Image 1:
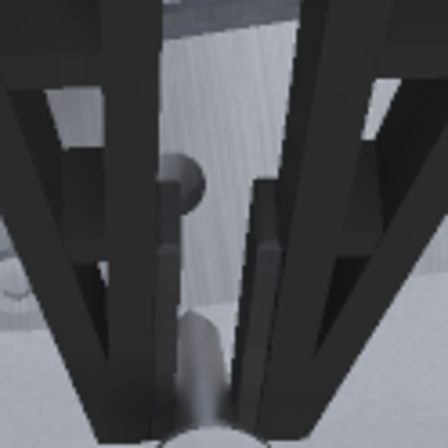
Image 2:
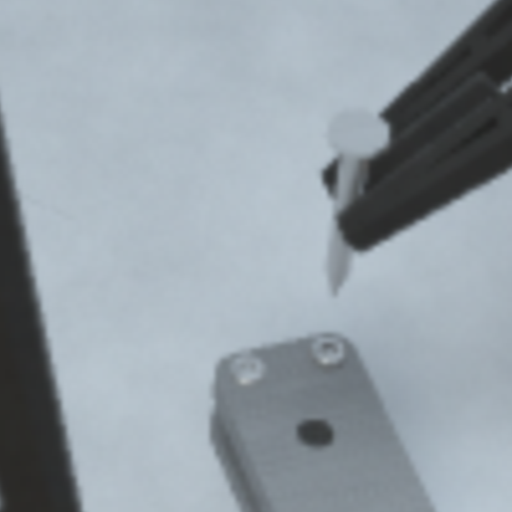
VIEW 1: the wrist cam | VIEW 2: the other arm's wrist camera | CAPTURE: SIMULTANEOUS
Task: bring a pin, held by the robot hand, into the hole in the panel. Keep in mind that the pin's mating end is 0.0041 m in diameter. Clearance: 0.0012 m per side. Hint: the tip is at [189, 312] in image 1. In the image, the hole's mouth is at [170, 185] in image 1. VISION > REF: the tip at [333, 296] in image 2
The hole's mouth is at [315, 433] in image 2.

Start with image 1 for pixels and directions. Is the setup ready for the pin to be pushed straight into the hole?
Yes. It's lined up and straight, so slide it straight in.
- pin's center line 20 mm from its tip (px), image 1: [202, 414]
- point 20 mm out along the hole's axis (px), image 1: [179, 253]
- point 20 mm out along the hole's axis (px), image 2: [327, 352]
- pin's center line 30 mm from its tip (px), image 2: [356, 145]
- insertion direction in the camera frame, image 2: [-0.05, 0.51, 0.86]
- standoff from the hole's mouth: 33 mm
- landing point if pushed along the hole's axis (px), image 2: [312, 435]
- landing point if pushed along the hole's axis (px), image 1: [174, 190]

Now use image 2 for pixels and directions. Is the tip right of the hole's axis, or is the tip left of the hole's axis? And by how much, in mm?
0 mm
